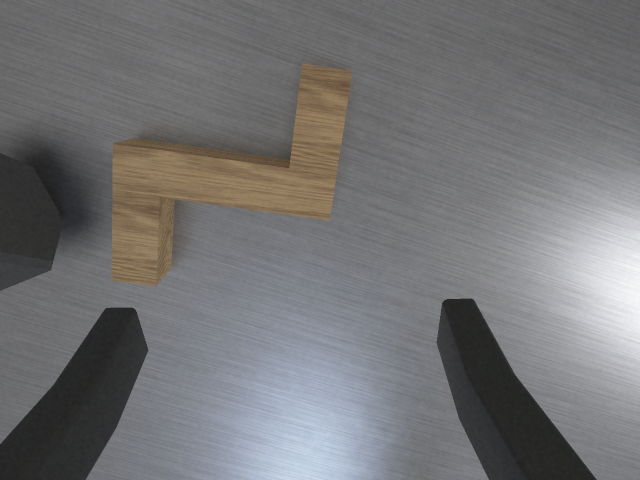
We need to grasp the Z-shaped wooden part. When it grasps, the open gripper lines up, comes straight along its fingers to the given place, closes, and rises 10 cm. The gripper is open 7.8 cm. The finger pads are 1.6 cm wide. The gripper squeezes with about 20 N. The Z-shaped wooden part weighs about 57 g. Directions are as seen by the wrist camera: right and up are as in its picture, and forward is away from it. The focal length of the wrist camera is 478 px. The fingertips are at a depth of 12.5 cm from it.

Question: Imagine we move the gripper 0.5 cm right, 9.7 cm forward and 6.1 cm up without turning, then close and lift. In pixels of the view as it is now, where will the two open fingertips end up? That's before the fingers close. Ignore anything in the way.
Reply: (230, 160) and (398, 155)

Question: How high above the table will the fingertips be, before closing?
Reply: 1.2 cm

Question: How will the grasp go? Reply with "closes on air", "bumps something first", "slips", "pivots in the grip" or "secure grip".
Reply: bumps something first
